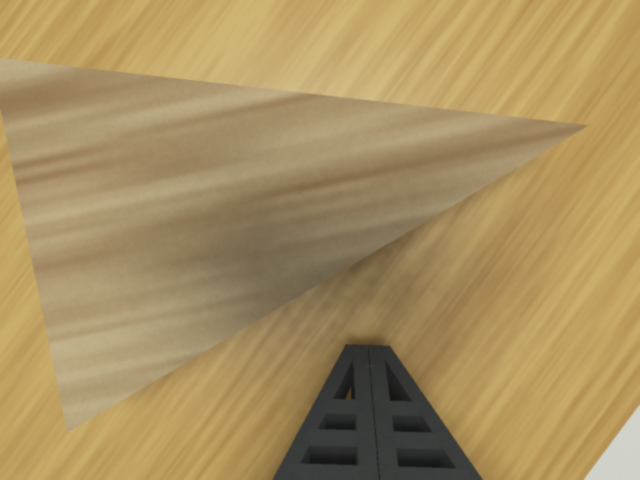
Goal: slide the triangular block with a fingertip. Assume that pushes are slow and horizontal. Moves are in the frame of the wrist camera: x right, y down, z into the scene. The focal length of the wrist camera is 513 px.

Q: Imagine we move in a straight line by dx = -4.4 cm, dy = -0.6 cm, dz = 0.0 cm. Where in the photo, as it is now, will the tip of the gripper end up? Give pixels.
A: (166, 331)

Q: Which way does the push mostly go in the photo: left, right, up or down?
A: left

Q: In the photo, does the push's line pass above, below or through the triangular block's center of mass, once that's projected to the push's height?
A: Below it

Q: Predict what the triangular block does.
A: It slides, and turns clockwise by about 15° (seen from above).
